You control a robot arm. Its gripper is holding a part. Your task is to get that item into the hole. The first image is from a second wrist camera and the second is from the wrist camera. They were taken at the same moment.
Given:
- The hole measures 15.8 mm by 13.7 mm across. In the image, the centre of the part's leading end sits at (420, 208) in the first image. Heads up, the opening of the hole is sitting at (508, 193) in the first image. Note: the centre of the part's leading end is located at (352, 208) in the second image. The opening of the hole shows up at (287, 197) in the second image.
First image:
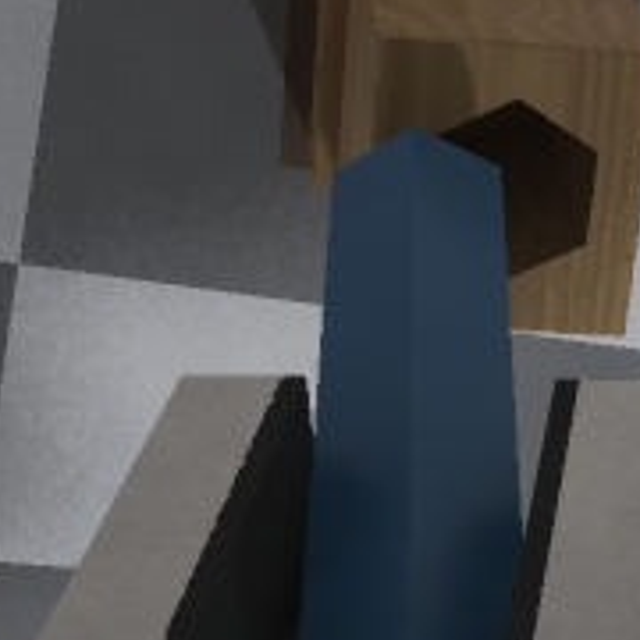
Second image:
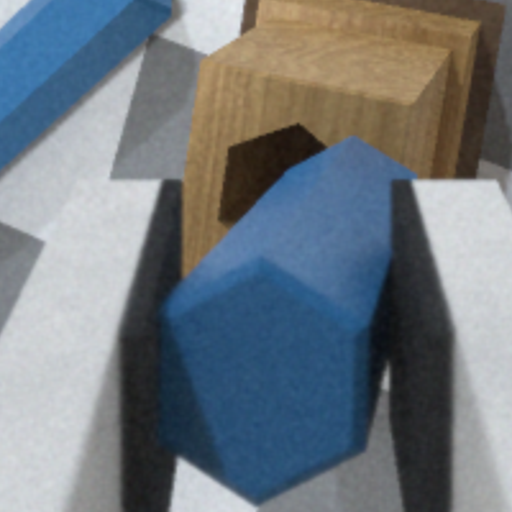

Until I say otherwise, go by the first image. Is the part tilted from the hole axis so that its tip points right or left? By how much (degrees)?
6° right
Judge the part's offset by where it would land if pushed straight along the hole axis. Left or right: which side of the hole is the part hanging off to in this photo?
left
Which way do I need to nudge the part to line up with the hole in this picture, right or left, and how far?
Right, 7.0 mm
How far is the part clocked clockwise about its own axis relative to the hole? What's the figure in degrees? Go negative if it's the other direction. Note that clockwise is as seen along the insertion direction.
-9
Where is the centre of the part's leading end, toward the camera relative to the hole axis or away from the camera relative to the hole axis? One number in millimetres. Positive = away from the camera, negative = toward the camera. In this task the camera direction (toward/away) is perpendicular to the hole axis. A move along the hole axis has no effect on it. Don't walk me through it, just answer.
-1.4
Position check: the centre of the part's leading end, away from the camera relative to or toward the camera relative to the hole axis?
toward
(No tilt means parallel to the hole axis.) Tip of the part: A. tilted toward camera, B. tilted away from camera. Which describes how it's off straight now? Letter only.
A
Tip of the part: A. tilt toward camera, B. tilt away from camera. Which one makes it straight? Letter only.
B
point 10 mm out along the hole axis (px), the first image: (523, 243)
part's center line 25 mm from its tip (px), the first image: (419, 383)
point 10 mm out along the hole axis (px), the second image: (264, 223)
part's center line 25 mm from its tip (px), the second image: (326, 256)
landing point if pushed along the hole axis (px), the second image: (356, 203)
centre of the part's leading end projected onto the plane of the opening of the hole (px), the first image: (418, 197)
